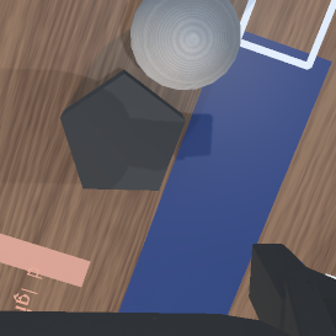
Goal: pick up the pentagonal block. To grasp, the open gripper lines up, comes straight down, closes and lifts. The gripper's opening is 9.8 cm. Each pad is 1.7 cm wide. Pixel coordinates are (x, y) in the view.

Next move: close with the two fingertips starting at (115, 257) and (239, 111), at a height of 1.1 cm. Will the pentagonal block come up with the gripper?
No
